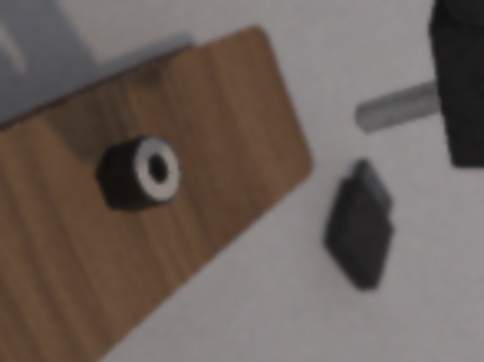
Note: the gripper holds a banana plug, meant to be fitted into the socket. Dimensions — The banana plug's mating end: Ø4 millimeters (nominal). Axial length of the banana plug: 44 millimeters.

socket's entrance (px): (157, 168)
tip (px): (360, 119)
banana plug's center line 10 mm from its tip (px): (430, 98)
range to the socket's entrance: 12.1 cm
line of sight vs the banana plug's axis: 58.8 deg
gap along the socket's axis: 37 mm
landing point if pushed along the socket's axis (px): (151, 179)
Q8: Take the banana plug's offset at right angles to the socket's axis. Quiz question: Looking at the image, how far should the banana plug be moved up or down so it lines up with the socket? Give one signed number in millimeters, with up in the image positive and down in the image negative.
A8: +1 mm
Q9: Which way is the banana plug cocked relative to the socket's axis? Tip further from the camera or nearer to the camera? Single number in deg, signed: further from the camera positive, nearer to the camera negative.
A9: 2.6
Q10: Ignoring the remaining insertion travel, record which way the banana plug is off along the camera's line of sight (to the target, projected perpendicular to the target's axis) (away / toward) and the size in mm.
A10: Toward, 2 mm
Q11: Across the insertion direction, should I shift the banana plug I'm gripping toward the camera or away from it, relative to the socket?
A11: I should shift it away from the camera.
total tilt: 3.0 deg
